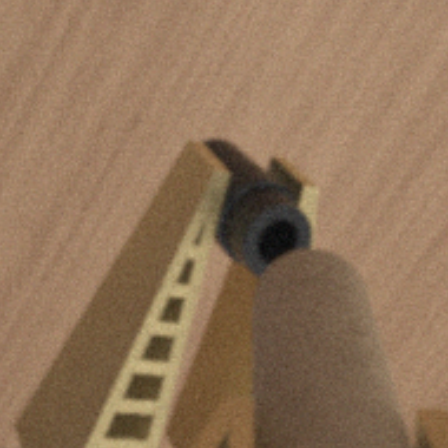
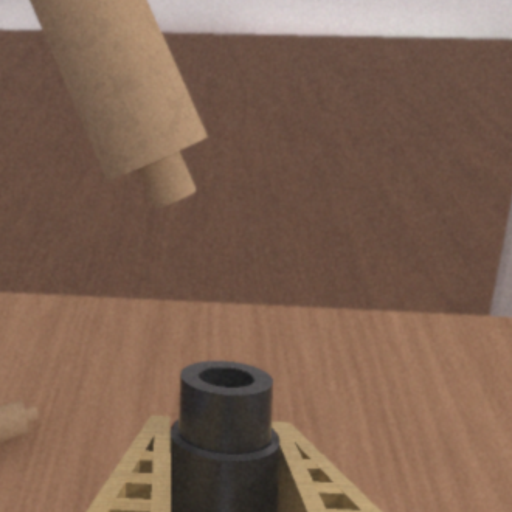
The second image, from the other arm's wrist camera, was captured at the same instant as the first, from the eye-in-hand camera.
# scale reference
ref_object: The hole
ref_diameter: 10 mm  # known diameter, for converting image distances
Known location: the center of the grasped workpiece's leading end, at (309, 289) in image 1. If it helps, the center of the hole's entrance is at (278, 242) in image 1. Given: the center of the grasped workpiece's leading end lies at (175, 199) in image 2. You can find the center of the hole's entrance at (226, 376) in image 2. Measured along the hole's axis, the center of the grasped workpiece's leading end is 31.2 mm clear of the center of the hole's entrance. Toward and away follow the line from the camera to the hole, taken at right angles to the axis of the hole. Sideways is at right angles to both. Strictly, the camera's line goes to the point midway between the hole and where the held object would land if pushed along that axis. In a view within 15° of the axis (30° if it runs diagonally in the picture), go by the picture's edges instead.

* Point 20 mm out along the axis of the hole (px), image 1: (322, 285)
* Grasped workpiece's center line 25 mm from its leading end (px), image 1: (316, 347)
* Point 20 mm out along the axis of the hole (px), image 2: (230, 265)
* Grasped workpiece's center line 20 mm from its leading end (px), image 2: (133, 102)
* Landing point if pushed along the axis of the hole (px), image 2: (168, 367)
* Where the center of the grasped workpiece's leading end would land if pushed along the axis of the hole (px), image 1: (240, 220)
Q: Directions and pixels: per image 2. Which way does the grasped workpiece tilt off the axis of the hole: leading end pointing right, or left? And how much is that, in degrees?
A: 26° right
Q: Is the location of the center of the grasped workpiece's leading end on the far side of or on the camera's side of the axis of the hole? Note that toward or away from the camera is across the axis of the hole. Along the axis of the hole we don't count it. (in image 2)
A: Far side
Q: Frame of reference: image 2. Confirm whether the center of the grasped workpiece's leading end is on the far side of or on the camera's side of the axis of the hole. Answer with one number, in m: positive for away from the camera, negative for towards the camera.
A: 0.0029
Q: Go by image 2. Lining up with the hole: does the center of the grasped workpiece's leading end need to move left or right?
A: Right
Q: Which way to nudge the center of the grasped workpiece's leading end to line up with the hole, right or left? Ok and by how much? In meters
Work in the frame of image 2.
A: 0.0107 m right
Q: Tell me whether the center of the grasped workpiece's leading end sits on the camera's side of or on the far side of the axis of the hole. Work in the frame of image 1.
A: Camera's side
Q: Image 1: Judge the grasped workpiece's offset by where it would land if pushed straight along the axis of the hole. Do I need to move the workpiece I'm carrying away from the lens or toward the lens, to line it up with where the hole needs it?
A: I need to move it away from the lens.
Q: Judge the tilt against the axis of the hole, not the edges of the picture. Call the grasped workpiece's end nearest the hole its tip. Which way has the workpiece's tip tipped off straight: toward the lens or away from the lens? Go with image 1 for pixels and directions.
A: Away from the lens, by 23°.
